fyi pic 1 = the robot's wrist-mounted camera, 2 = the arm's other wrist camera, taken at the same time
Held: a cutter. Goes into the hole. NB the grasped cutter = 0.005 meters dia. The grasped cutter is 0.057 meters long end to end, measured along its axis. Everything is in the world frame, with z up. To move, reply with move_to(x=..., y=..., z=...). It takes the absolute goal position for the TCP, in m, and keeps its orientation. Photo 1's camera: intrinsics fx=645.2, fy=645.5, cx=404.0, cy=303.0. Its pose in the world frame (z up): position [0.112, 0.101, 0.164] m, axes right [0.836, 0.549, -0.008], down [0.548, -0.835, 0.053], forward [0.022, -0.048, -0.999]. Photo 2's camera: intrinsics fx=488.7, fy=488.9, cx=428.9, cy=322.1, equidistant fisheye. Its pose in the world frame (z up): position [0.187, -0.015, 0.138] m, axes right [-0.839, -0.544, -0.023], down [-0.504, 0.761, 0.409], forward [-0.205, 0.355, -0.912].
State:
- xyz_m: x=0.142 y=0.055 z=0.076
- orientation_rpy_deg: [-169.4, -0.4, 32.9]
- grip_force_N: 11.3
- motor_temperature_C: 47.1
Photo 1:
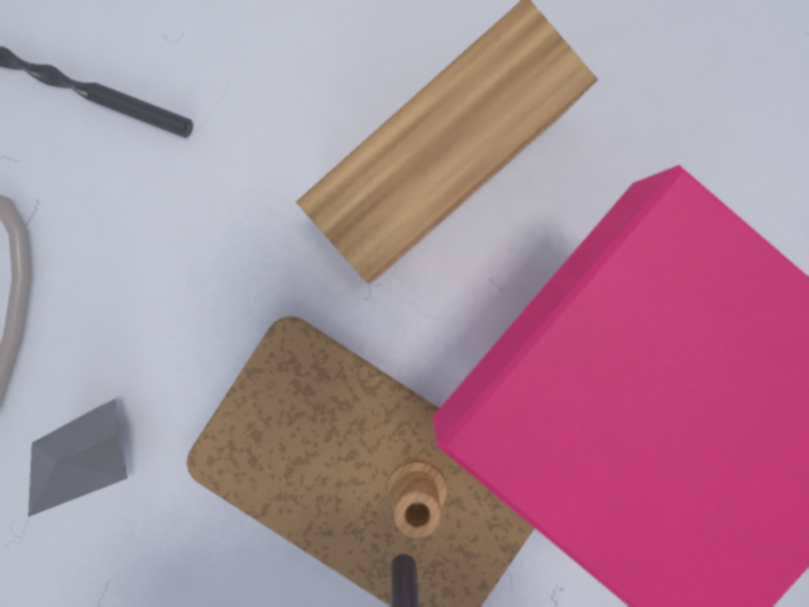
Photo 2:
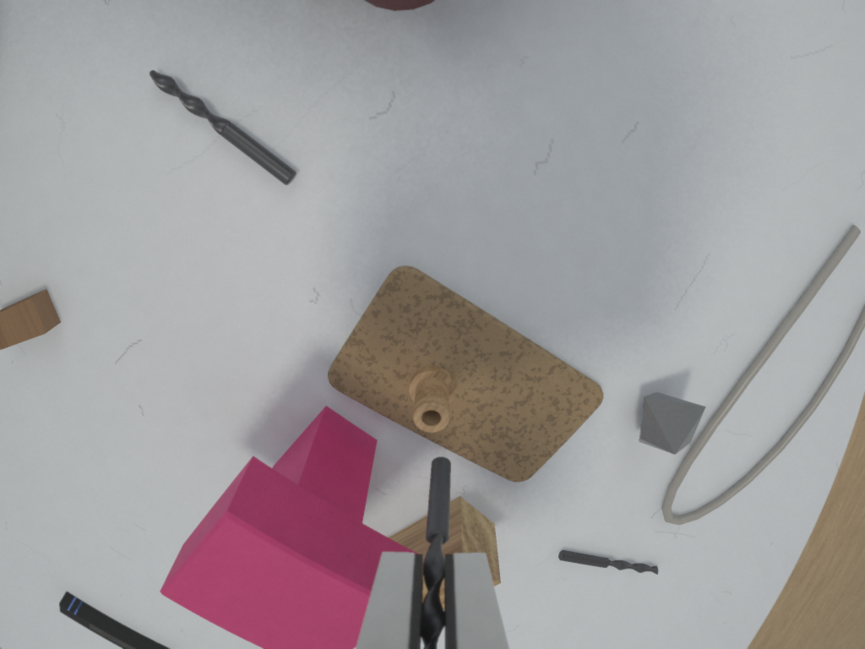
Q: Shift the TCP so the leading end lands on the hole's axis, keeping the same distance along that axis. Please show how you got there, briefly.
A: Now at x=0.142 y=0.055 z=0.076
Move by x=0.002 y=0.003 z=0.000
x: 0.142 + 0.002 = 0.144
y: 0.055 + 0.003 = 0.058
z: 0.076 + 0.000 = 0.076
=> move_to(x=0.144, y=0.058, z=0.076)

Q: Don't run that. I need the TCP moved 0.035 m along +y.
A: move_to(x=0.142, y=0.090, z=0.076)
